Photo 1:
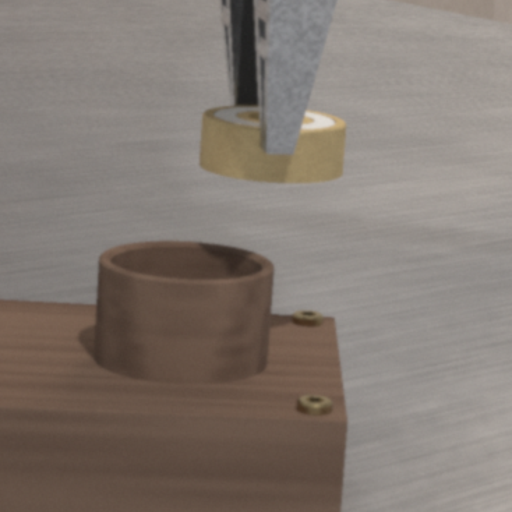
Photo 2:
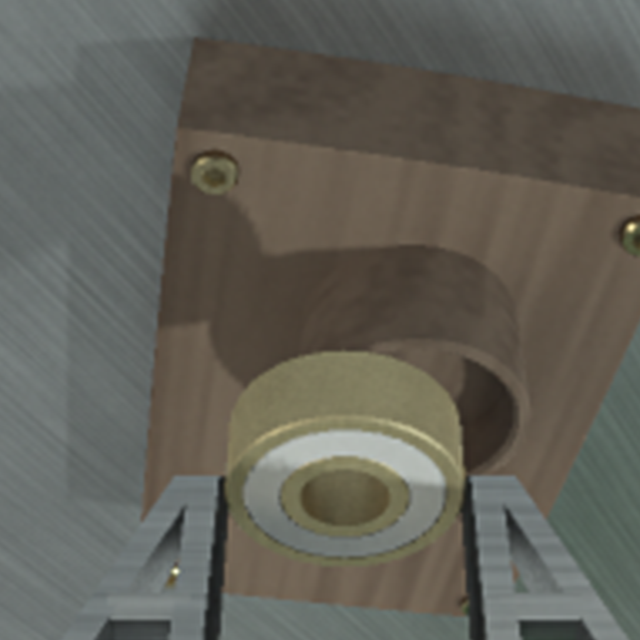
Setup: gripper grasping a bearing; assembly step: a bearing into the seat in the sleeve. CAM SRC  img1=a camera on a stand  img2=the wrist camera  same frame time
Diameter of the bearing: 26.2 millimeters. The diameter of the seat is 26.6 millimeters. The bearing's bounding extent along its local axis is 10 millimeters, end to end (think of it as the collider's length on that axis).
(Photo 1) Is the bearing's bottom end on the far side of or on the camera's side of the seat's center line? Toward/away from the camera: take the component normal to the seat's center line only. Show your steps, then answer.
Photo 1: leading end at (271, 168), seat at (187, 260)
Photo 2: leading end at (344, 433), seat at (414, 424)
Let g be the gap along the axis, d the offset away from photo 1's camera, and s the offset to the right in photo 1
s ≈ 13.9 mm
In photo 1 it looks 17.7 mm out along the axis: 0.97 g + 0.24 d = 17.7
In photo 2 it looks -7.9 mm across the axis (right is positive): -0.97 d + 0.25 s = -7.9
Solving: g = 15.3 mm, d = 11.7 mm
Answer: Far side
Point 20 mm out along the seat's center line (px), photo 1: (194, 150)
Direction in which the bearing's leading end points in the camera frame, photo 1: [-0.10, 0.98, 0.19]
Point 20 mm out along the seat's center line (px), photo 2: (420, 547)
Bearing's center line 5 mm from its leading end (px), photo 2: (344, 466)
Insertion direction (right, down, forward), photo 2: [0.00, -0.75, 0.66]
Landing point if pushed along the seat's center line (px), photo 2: (344, 338)
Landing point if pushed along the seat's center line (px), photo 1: (265, 249)
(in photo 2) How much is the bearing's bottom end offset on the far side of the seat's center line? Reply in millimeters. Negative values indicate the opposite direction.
-16.1
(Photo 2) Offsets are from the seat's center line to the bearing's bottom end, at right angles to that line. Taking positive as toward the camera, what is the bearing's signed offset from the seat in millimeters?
+16.1 mm
